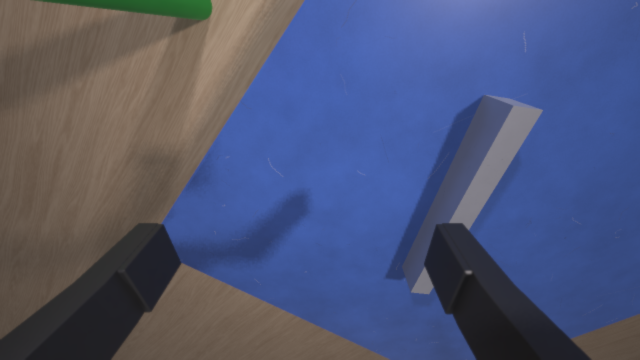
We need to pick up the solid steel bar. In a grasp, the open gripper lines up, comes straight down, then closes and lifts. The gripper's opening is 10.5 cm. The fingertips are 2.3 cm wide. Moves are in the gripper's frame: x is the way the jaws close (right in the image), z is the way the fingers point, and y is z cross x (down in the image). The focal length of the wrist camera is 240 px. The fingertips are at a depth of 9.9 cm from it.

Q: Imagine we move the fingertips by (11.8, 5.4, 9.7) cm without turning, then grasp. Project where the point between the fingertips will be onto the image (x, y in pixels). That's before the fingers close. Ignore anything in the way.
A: (448, 206)

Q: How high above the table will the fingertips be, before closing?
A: 1.0 cm

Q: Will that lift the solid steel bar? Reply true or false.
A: true

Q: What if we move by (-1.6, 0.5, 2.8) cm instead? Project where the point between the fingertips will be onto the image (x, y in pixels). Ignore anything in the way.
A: (273, 211)

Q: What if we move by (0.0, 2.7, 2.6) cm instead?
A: (306, 244)
